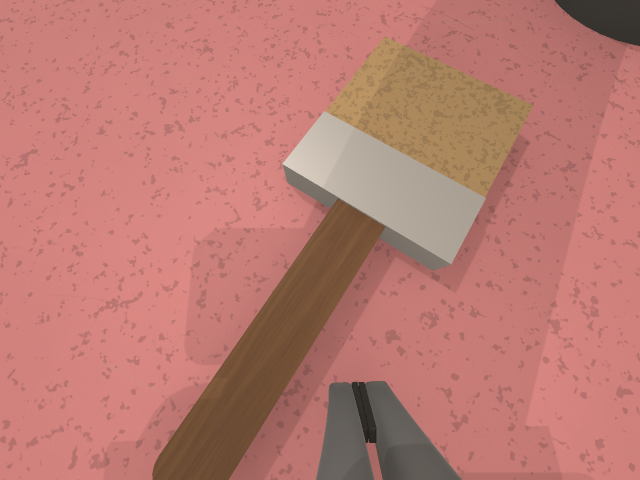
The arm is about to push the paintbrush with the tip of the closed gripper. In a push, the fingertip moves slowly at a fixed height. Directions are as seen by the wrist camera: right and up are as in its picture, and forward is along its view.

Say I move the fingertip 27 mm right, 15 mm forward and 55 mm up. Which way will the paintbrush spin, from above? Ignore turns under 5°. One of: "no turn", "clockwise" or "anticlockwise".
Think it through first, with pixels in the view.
The push goes from (357, 387) to (427, 207).
In the view, it goes mostly up.
The center of mass is at (371, 198).
The push's line passes right of the center of mass.
Pushing up, right of the center of mass, turns it counterclockwise.
Answer: anticlockwise

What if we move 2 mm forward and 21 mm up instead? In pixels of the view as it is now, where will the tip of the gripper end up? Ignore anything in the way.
(356, 313)

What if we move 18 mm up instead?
(357, 325)
